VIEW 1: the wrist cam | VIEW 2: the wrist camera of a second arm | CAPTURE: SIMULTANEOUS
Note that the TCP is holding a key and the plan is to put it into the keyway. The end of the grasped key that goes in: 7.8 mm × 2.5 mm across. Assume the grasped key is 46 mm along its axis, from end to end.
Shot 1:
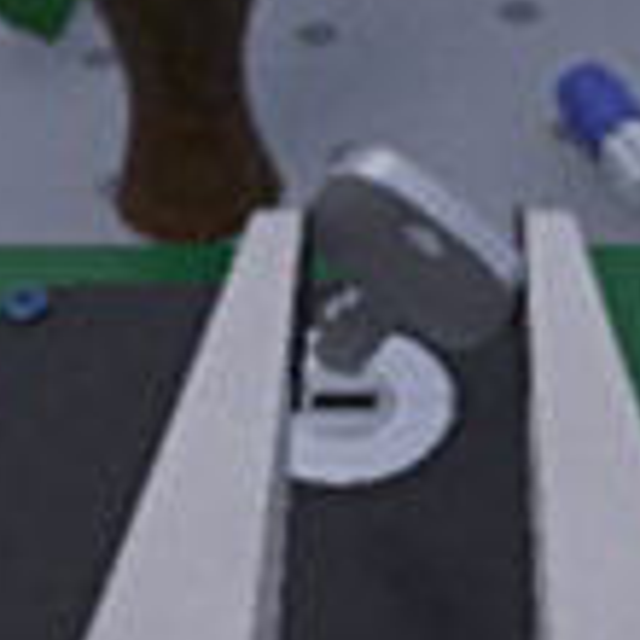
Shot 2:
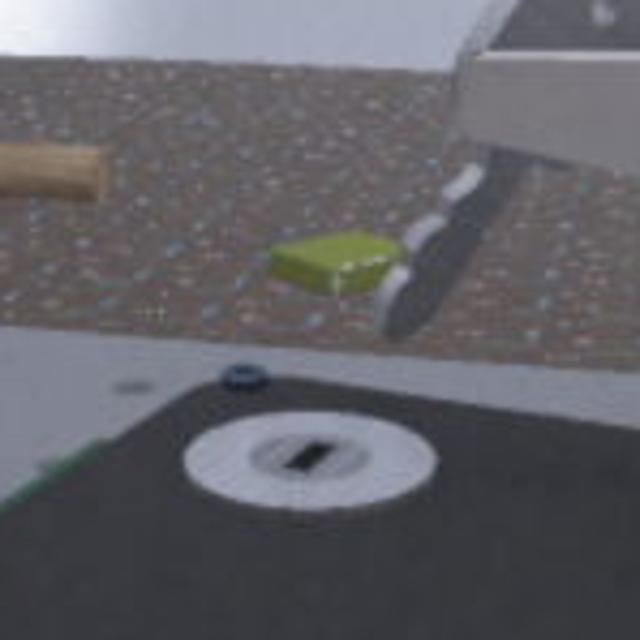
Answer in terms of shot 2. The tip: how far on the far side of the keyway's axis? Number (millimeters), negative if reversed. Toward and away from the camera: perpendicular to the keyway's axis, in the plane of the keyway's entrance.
-4.2

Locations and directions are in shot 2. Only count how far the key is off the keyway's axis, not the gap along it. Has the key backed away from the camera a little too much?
No

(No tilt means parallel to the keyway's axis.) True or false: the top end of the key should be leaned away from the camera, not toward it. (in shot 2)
False

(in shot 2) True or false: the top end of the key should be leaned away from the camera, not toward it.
False

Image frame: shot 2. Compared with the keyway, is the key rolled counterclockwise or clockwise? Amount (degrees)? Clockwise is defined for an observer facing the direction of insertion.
Clockwise, 29 degrees

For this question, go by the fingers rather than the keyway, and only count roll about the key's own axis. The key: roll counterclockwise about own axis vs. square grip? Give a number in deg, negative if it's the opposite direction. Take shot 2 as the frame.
-34

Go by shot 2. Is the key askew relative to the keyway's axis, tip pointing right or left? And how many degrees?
Left, 32 degrees

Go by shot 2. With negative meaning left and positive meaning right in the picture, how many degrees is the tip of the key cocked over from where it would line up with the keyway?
-32°

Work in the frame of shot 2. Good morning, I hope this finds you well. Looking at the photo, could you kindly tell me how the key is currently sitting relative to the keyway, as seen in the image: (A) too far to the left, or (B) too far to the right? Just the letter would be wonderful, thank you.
B
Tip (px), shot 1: (327, 358)
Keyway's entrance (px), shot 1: (343, 401)
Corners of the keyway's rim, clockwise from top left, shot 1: (310, 392), (377, 392), (376, 410), (309, 410)
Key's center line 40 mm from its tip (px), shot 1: (429, 233)
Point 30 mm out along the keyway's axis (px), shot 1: (333, 219)
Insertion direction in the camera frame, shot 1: [0.00, 0.75, 0.66]
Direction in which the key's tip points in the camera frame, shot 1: [-0.31, 0.35, 0.88]
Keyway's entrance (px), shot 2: (310, 456)
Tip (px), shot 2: (381, 334)
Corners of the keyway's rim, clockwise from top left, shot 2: (280, 468), (312, 441), (338, 446), (307, 473)
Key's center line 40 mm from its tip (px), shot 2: (587, 15)
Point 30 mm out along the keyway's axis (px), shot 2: (310, 193)
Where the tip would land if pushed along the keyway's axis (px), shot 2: (379, 472)
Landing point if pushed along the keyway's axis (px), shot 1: (333, 450)

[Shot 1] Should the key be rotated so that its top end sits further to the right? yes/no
no

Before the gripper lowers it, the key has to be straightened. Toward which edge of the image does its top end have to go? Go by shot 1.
Left
